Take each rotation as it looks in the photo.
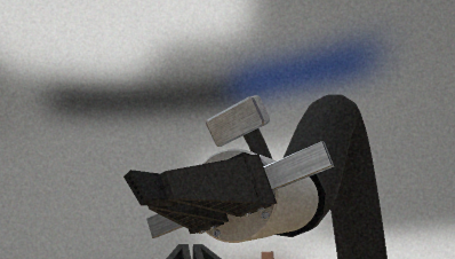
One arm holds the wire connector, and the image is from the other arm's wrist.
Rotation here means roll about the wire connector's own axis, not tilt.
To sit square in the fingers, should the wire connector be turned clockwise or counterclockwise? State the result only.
clockwise
